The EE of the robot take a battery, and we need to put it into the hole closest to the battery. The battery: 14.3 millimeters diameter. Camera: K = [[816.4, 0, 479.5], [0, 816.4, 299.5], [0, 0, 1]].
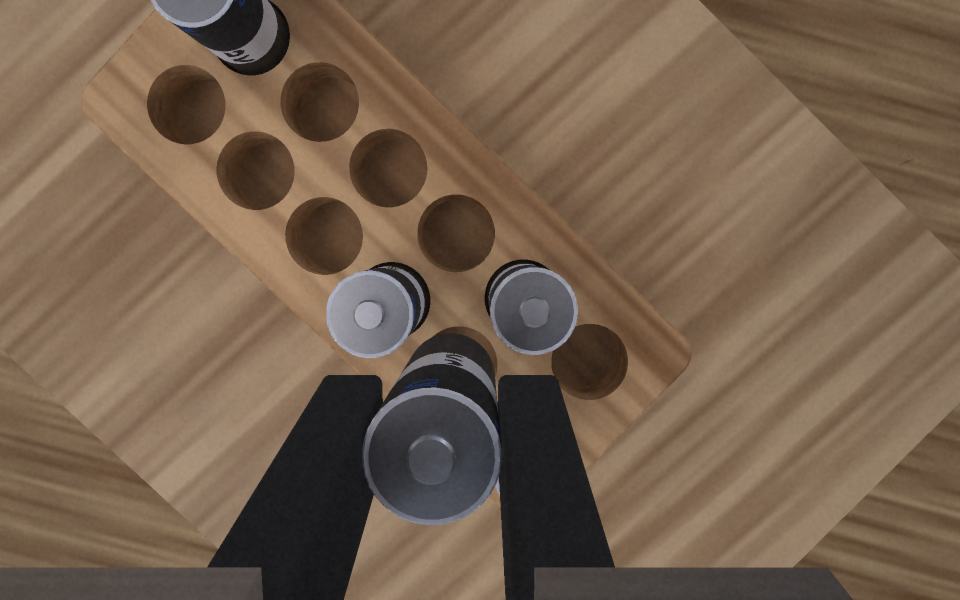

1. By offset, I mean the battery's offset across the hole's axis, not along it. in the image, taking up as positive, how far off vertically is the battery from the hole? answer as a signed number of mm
+3.0 mm
